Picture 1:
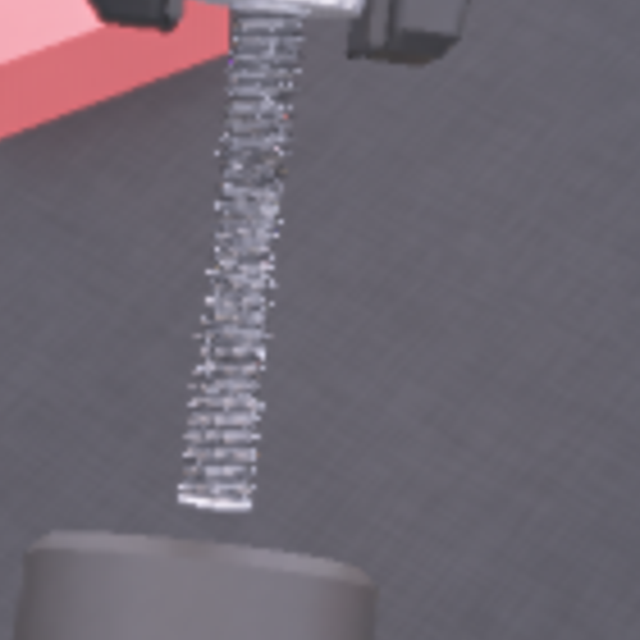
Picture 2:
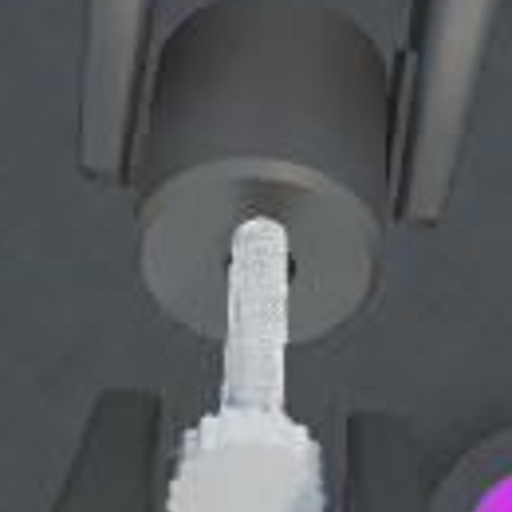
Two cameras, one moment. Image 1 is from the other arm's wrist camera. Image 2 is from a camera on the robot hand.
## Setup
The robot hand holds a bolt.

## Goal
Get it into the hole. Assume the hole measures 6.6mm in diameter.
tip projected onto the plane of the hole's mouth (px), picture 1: (209, 548)
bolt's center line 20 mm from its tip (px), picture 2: (253, 372)
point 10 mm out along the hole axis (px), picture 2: (253, 345)
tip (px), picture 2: (260, 240)
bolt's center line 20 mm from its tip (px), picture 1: (249, 198)

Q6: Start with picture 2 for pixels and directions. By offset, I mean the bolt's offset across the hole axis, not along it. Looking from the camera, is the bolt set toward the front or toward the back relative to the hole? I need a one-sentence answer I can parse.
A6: It is set toward the front.

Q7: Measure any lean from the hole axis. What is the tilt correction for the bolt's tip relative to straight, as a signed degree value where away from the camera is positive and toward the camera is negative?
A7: -11°

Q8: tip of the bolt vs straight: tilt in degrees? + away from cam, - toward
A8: +11°
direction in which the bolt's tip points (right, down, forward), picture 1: [-0.11, 0.99, -0.06]
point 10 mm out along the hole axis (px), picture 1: (213, 405)

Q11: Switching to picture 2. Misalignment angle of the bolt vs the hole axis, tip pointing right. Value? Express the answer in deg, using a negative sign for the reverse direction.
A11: -1
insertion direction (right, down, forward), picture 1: [-0.11, 0.96, -0.25]
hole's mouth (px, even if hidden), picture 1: (196, 554)
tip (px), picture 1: (214, 505)
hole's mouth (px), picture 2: (260, 267)
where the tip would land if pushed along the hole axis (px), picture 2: (262, 220)

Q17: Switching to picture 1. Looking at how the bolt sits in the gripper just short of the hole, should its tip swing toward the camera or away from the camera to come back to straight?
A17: Its tip should swing 11° toward the camera.

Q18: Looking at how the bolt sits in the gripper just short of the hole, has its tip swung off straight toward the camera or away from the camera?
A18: Its tip has swung 11° away from the camera.
